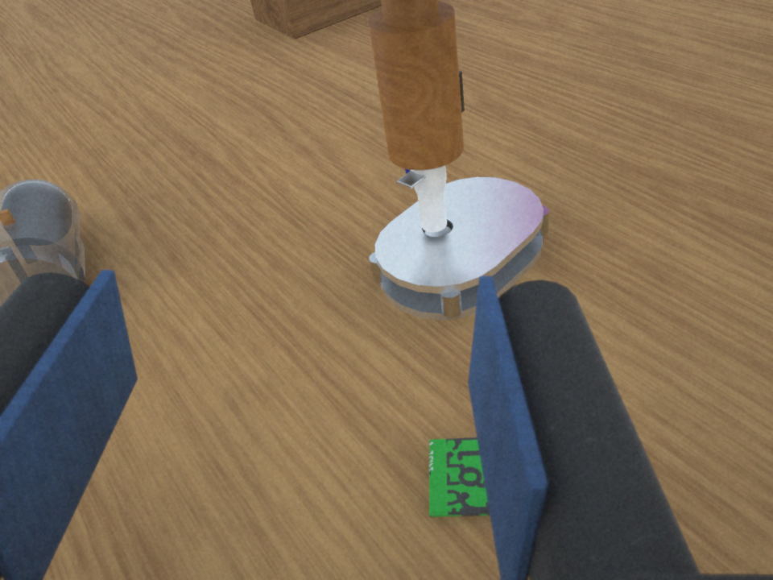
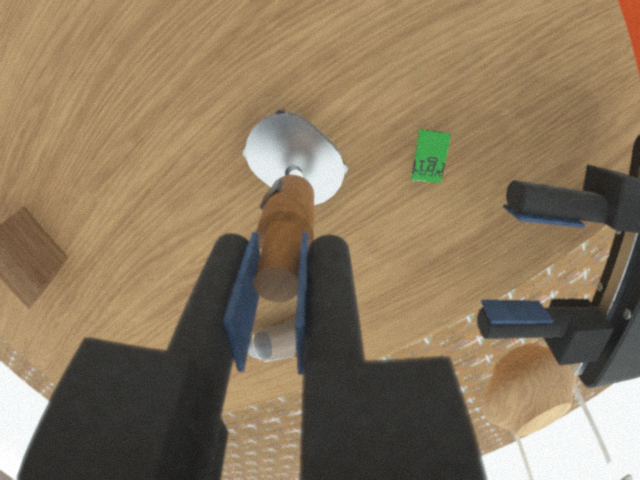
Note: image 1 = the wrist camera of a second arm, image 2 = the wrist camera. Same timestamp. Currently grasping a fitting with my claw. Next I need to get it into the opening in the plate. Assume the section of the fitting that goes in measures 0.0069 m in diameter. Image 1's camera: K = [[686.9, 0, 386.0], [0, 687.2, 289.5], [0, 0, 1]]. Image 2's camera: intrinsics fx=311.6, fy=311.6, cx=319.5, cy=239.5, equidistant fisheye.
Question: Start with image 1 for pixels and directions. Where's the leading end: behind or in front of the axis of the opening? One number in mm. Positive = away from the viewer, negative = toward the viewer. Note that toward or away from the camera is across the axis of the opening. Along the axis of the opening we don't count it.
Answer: -1.2
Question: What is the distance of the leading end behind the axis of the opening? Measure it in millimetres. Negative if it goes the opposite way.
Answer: -1.2
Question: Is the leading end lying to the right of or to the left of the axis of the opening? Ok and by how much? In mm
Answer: left, 0.8 mm
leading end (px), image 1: (434, 224)
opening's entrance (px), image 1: (437, 227)
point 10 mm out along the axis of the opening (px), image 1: (434, 196)
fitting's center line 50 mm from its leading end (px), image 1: (414, 41)
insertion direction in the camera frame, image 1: [0.13, 0.75, 0.65]
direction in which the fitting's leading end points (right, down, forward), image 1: [0.13, 0.75, 0.65]
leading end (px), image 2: (295, 176)
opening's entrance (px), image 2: (293, 173)
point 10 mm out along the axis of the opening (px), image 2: (291, 181)
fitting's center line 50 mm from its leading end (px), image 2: (286, 228)
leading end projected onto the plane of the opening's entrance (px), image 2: (295, 175)
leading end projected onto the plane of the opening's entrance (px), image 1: (434, 230)
